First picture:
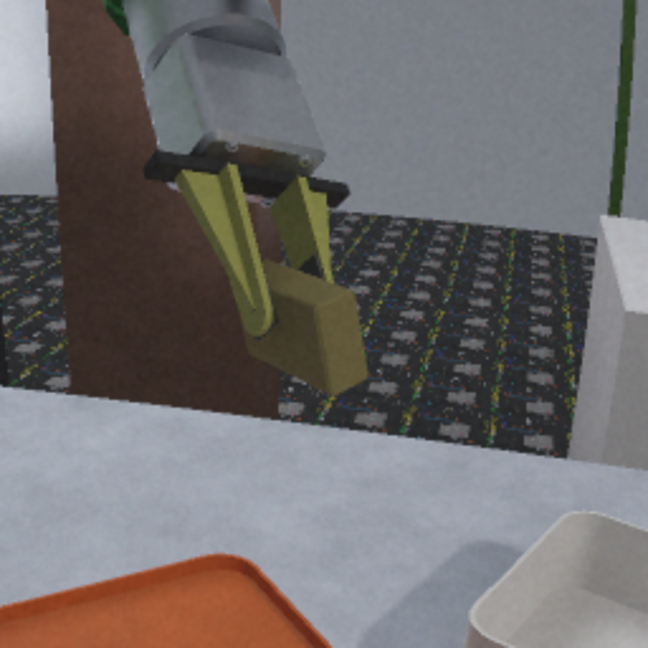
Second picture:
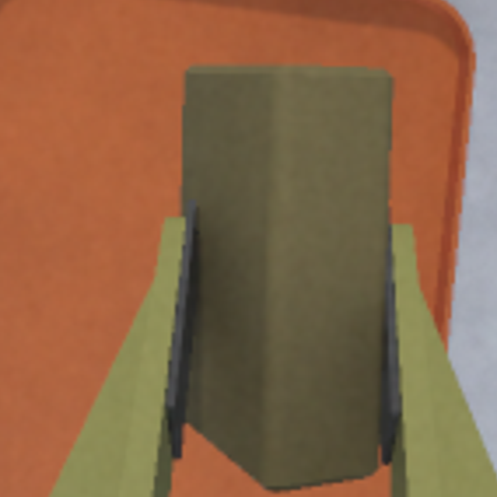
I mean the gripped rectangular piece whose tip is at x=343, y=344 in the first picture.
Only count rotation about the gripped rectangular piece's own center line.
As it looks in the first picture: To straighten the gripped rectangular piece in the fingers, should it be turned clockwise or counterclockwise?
clockwise

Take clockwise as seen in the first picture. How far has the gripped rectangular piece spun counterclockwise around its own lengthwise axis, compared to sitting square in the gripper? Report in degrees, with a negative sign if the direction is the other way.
26
